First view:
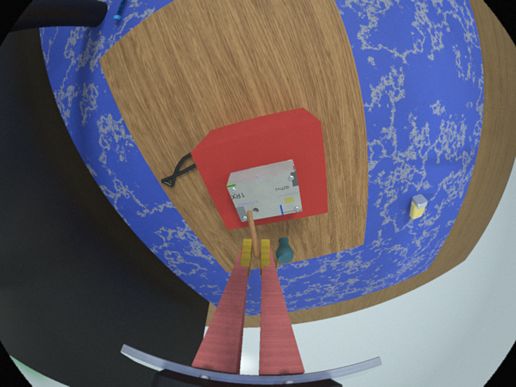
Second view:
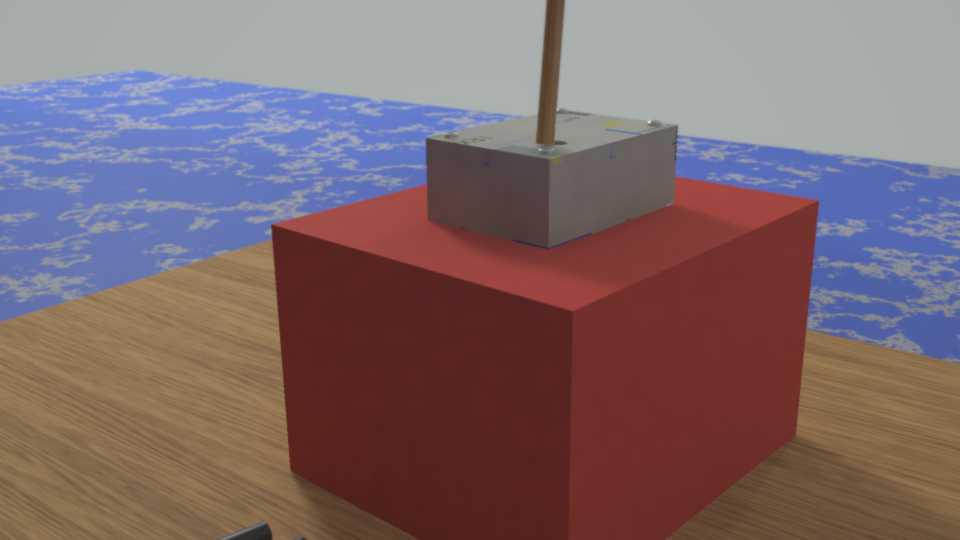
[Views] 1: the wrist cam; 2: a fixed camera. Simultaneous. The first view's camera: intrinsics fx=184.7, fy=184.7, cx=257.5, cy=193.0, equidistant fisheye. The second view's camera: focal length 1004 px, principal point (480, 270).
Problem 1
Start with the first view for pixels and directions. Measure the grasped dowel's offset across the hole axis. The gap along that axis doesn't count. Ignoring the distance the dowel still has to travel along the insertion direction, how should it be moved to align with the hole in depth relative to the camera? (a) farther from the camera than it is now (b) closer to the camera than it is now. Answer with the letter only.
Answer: b
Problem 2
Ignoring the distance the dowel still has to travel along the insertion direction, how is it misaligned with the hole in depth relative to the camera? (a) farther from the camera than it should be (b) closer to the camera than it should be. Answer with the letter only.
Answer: a
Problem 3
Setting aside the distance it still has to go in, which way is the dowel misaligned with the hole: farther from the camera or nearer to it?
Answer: Farther
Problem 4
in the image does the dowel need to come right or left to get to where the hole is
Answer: right
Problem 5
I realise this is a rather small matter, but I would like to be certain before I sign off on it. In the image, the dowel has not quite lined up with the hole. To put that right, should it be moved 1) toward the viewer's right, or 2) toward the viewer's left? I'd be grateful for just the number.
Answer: 1
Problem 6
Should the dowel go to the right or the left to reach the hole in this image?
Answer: The right
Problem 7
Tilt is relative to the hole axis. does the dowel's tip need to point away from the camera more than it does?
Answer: no
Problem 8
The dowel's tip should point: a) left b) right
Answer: b
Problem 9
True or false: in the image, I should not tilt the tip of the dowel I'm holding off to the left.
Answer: True
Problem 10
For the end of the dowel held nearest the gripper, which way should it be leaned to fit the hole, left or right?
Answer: left
